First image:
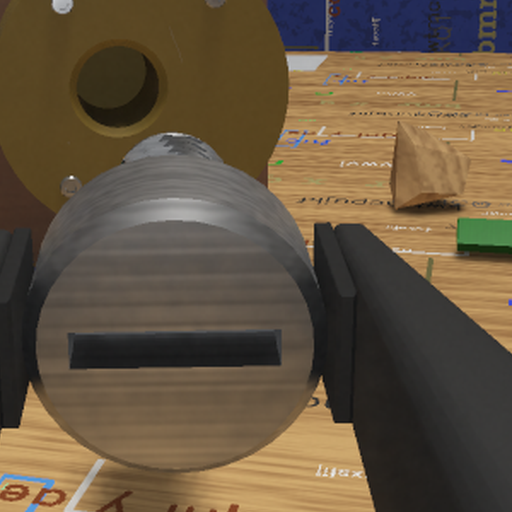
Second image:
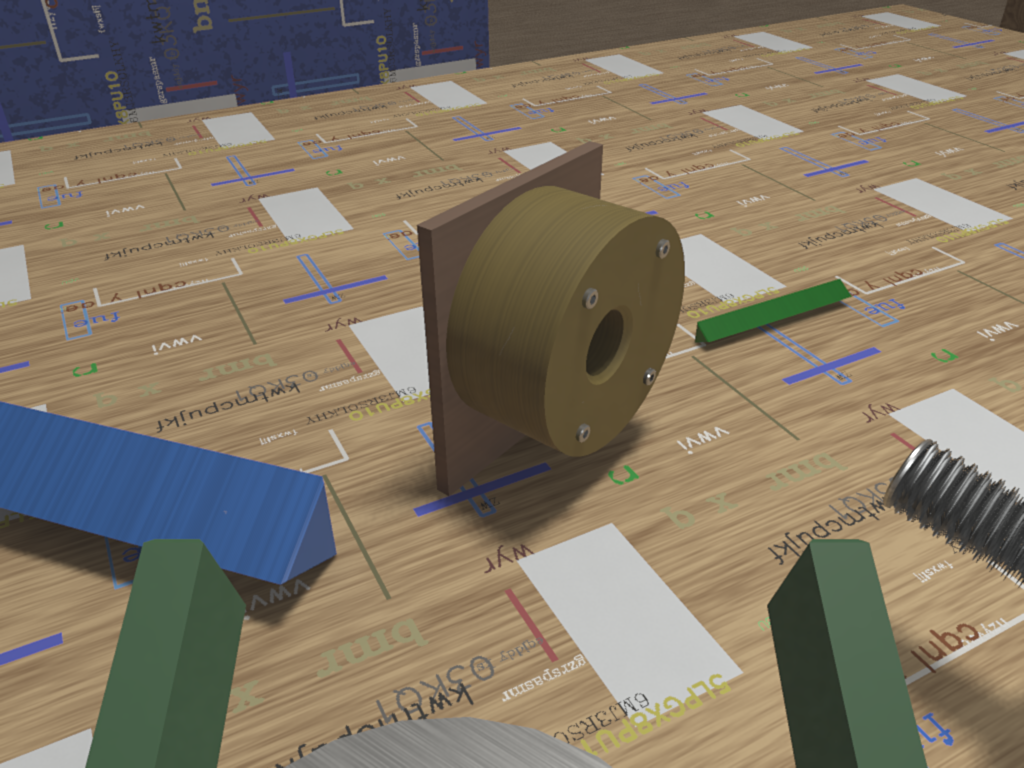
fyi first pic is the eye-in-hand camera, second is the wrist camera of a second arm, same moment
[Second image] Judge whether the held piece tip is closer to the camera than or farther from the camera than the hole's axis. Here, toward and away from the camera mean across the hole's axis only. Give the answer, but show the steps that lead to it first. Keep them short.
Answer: Tip at (905, 471), hole at (610, 345)
Gap along the axis ≈ 84.3 mm
Pushed straight in, it lands at (610, 352)
Its miss has a component of 3.3 px farther from the camera
Scale that way ≈ 1.52 px/mm
Offset = 3.3 / 1.52 = 2.2 mm
=> farther
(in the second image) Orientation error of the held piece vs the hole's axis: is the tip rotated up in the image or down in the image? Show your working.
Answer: Tip at (905, 471)
20 mm back along its center line: (987, 519)
If it were straight, that would be at (994, 507)
The difference has a component of 14.0 px down in the image
At about 4.42 px/mm, that's 14.0 / 4.42 = 3.2 mm
Its tail end leans asin(3.2 / 20) = 9° that way, so its tip points up in the image
=> up
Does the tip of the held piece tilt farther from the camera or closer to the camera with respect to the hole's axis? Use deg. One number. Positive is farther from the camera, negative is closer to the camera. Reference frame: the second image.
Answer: 3
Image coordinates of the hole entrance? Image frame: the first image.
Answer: (118, 88)
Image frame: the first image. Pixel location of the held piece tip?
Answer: (171, 184)
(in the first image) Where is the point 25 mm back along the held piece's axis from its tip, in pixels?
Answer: (172, 240)
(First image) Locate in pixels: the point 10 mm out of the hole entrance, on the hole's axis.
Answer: (123, 95)
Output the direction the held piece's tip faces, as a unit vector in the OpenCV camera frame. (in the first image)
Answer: [0.01, -0.31, 0.95]
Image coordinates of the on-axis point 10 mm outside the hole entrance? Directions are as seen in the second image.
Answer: (639, 357)
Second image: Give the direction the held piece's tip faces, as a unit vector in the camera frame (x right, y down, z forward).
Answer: [-0.68, -0.50, 0.54]
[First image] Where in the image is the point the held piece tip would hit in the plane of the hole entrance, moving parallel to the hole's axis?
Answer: (121, 99)
